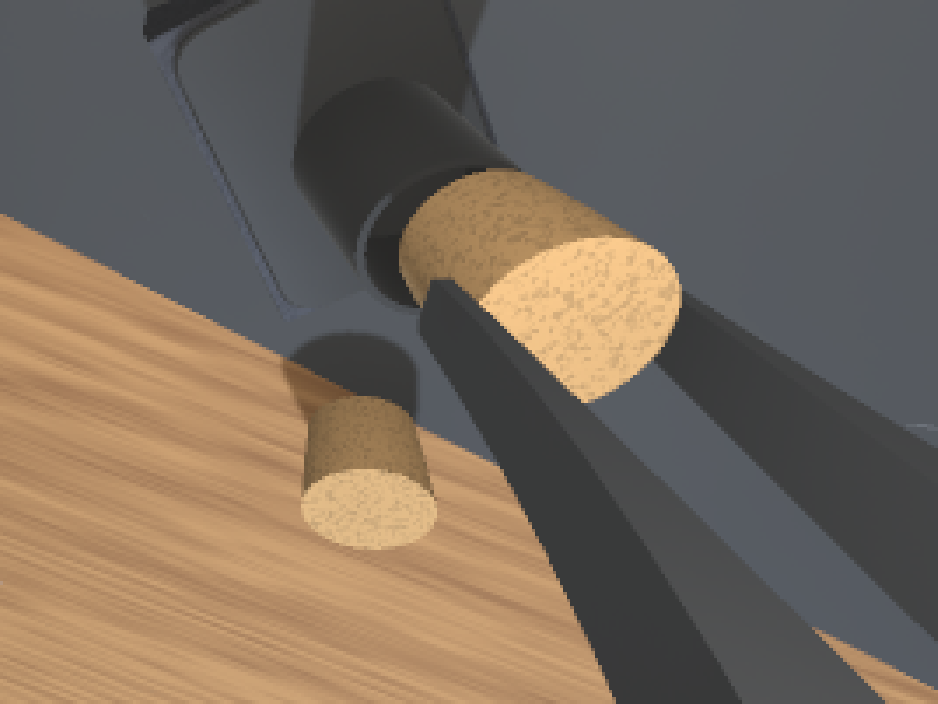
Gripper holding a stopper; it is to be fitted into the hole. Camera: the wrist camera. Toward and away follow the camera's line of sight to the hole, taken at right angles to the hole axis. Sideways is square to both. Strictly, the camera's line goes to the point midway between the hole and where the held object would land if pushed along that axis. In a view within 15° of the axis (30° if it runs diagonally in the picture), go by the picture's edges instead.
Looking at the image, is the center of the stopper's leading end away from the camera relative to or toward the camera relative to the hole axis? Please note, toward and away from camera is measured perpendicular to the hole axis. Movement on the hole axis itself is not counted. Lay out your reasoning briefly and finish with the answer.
Leading end at [478, 240], hole at [449, 240]
Gap along the axis ≈ 9.6 mm
Pushed straight in, it lands at [456, 216]
Its miss has a component of 16.4 px toward the camera
Scale that way ≈ 4.01 px/mm
Offset = 16.4 / 4.01 = 4.1 mm
So: toward

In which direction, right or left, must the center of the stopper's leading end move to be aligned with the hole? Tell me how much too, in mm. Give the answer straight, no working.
left, 3.9 mm
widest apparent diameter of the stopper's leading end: 171 px
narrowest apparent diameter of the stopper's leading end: 122 px
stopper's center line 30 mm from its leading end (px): [568, 327]
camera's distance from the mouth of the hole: 23.8 cm
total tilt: 2°
